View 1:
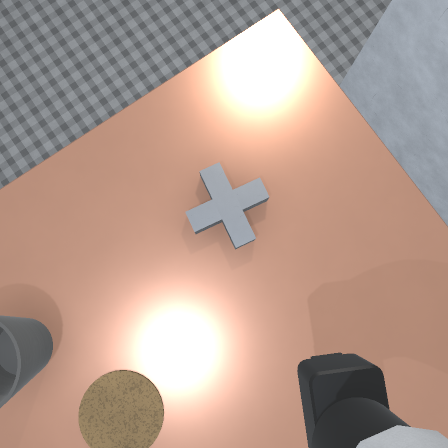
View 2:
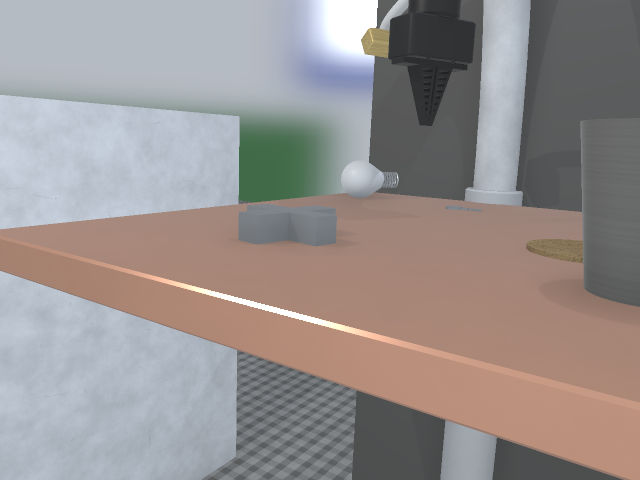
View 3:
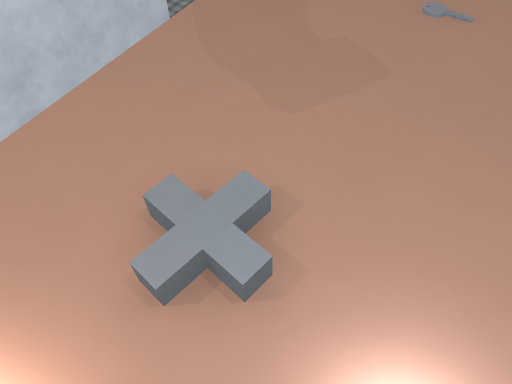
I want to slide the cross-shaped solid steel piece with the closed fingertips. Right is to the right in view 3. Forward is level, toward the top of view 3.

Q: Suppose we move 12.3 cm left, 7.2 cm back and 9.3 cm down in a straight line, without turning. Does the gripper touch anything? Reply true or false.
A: false
